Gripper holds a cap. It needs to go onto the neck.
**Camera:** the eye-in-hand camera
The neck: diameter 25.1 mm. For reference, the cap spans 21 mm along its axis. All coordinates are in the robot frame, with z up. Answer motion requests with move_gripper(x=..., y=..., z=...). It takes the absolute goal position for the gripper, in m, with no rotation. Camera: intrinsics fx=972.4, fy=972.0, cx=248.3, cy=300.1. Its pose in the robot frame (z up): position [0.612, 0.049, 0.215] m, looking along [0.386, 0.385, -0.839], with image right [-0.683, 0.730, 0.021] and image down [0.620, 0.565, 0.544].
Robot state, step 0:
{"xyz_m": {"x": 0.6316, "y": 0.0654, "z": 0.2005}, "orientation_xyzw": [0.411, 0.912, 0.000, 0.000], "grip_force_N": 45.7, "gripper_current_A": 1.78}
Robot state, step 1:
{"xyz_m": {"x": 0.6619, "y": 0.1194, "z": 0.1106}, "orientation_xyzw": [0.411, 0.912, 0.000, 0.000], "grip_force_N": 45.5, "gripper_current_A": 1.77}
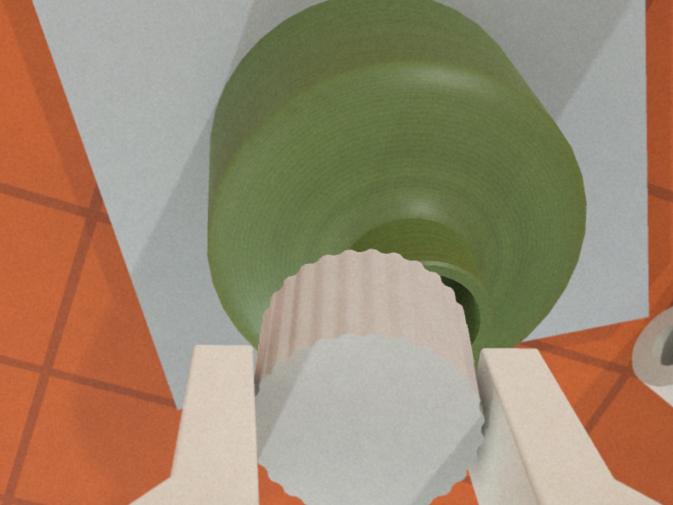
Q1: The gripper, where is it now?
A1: {"x": 0.6619, "y": 0.1194, "z": 0.1106}
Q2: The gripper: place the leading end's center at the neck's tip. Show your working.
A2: Now at {"x": 0.6619, "y": 0.1194, "z": 0.1106}
Move by {"x": -0.0011, "y": 0.0162, "z": -0.0183}
x: 0.6619 - 0.0011 = 0.6608
y: 0.1194 + 0.0162 = 0.1356
z: 0.1106 - 0.0183 = 0.0923
Answer: move_gripper(x=0.6608, y=0.1356, z=0.0923)
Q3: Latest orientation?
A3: [0.411, 0.912, 0.000, 0.000]
